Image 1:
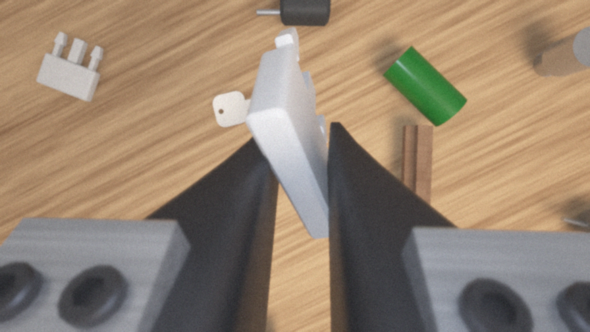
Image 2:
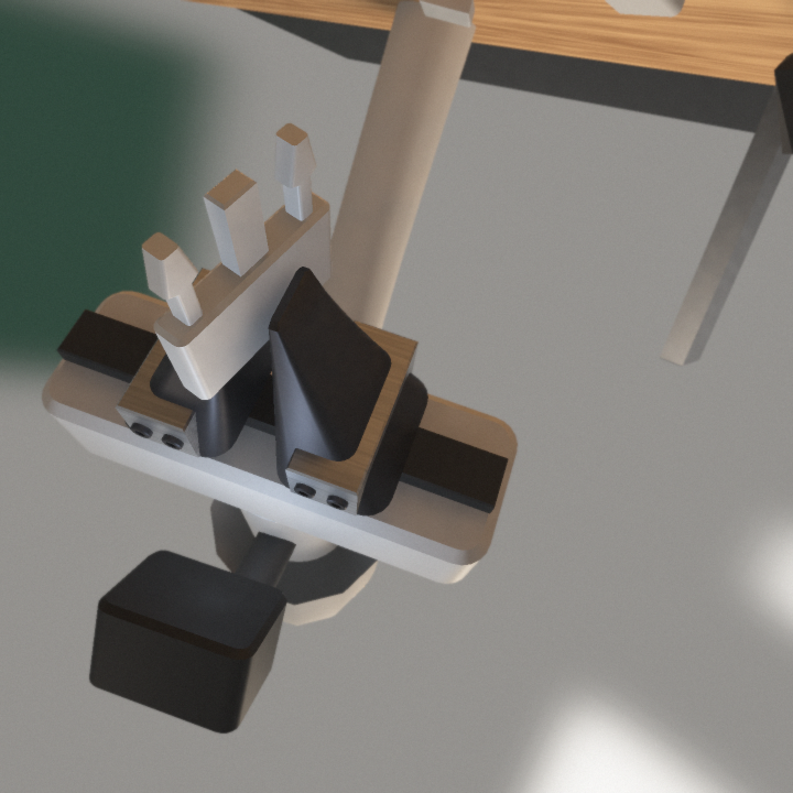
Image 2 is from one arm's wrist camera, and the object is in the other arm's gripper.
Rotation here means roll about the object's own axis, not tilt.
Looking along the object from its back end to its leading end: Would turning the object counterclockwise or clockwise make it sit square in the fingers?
clockwise
